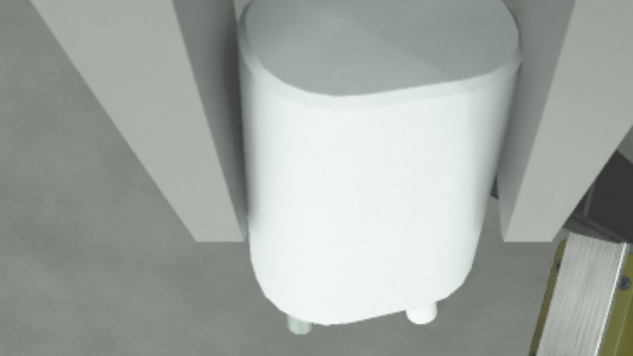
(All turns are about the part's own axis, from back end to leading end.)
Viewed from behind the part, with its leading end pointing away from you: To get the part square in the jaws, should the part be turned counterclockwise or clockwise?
clockwise
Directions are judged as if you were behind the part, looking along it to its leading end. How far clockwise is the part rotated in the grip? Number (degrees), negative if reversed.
-17.6
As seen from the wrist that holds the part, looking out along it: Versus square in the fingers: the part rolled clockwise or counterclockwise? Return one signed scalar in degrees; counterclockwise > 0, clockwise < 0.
17.6
